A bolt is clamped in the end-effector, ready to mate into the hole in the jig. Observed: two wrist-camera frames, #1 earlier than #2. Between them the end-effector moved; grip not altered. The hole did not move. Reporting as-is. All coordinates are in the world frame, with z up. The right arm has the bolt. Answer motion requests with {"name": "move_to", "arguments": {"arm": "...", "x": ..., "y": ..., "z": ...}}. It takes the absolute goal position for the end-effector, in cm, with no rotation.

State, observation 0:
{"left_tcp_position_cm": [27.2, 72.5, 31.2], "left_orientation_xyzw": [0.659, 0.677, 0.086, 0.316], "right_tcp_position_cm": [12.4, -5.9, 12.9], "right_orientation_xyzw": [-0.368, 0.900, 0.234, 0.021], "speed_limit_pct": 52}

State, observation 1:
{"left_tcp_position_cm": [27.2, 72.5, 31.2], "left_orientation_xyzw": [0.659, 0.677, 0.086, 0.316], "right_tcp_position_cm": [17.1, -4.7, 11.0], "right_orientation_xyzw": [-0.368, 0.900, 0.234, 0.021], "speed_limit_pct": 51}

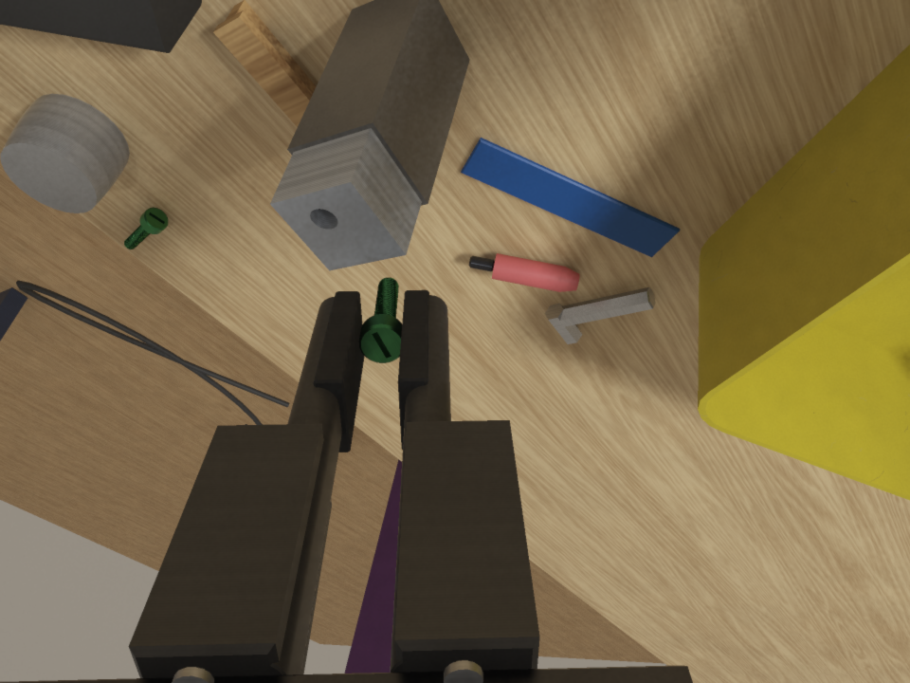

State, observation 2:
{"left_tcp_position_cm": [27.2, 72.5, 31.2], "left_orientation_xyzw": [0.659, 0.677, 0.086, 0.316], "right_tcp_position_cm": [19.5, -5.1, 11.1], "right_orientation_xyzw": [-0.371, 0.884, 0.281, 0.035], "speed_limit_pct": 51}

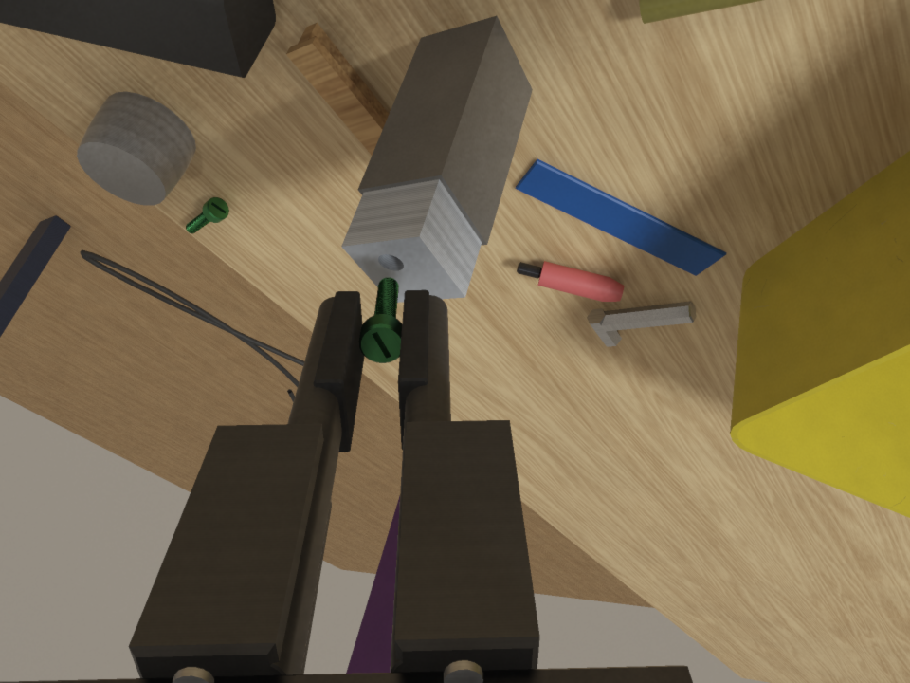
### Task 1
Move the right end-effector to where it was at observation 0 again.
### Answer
{"name": "move_to", "arguments": {"arm": "right", "x": 12.4, "y": -5.9, "z": 12.9}}

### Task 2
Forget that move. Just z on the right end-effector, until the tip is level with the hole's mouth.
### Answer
{"name": "move_to", "arguments": {"arm": "right", "x": 19.5, "y": -5.1, "z": 10.6}}

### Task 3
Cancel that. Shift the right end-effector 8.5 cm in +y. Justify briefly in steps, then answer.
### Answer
Now at [19.5, -5.1, 11.1]
Move by [0.0, 8.5, 0.0]
x: 19.5 + 0.0 = 19.5
y: -5.1 + 8.5 = 3.4
z: 11.1 + 0.0 = 11.1
=> {"name": "move_to", "arguments": {"arm": "right", "x": 19.5, "y": 3.4, "z": 11.1}}
